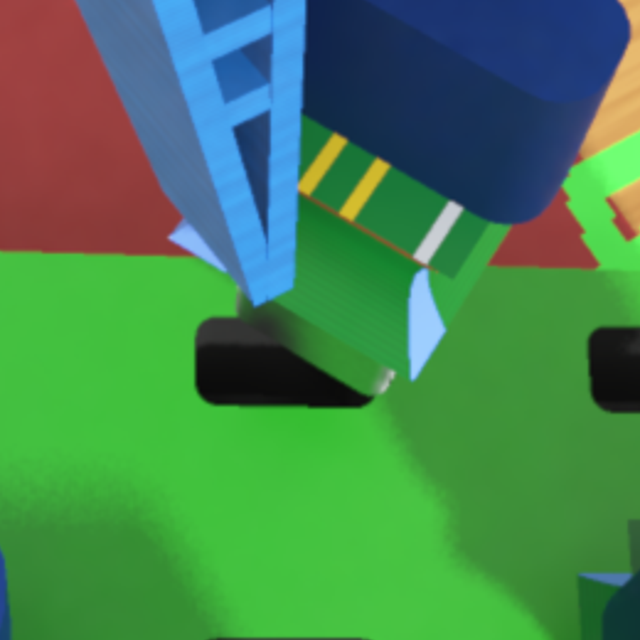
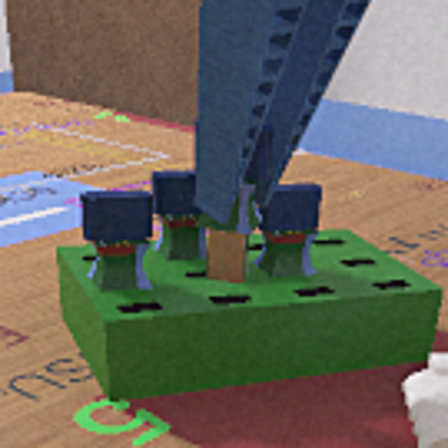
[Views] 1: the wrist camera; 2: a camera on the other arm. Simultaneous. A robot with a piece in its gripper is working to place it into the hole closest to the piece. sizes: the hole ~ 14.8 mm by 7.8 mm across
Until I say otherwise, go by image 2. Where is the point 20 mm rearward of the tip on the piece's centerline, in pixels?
[228, 220]
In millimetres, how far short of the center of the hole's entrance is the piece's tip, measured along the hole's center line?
7.8 mm
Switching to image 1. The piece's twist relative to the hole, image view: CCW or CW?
CW
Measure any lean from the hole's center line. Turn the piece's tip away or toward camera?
away
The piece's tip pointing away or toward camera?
toward
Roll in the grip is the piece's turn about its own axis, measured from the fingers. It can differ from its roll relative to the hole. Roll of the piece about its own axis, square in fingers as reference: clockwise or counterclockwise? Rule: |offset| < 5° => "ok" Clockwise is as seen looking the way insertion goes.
Counterclockwise
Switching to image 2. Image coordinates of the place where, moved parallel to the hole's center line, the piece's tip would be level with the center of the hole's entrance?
[224, 299]
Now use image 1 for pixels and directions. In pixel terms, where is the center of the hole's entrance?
[286, 362]
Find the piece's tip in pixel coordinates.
[323, 327]
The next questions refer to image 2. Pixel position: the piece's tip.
[225, 278]
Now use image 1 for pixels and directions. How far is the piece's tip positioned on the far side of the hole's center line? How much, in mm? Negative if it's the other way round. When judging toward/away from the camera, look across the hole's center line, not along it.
0.7
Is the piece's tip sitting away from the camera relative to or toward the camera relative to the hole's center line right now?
Away
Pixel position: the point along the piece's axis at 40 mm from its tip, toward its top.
[401, 54]
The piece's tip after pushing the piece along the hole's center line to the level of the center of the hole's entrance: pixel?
[312, 361]
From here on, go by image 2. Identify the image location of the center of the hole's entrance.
[230, 299]
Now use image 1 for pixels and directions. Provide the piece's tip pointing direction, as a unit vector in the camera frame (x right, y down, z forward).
[-0.16, 0.44, 0.88]
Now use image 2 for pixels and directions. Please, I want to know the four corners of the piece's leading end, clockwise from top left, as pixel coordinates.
[209, 272], [245, 277], [242, 284], [205, 279]
